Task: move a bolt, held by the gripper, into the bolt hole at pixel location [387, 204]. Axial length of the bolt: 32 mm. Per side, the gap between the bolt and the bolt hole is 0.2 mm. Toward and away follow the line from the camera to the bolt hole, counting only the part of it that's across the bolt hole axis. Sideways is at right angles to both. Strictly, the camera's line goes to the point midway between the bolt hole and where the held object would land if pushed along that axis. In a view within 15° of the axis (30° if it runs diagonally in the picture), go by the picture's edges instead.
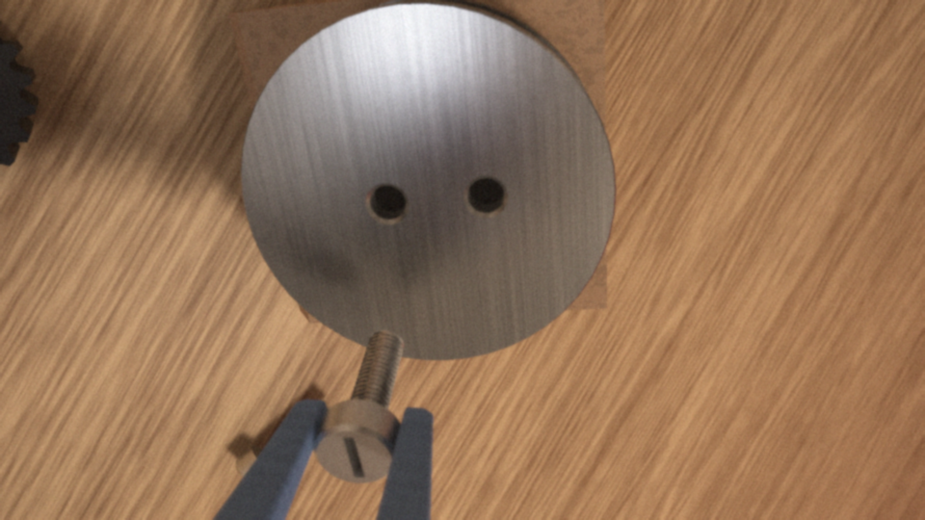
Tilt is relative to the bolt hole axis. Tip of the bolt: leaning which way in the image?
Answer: Left

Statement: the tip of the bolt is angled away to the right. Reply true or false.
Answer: false

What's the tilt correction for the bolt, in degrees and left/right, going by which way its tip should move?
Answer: 2° right

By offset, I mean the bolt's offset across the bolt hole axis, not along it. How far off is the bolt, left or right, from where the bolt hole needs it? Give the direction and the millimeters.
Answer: 12 mm right

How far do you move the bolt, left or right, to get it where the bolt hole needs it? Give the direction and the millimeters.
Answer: 12 mm left

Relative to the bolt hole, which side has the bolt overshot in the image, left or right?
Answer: Right

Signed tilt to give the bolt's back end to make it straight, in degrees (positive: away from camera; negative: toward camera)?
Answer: -6°

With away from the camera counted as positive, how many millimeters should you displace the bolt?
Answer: -24 mm

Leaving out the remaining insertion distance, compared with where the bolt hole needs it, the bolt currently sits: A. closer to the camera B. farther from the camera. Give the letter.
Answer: B

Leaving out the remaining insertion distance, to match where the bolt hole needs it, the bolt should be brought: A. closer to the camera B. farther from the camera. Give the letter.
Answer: A
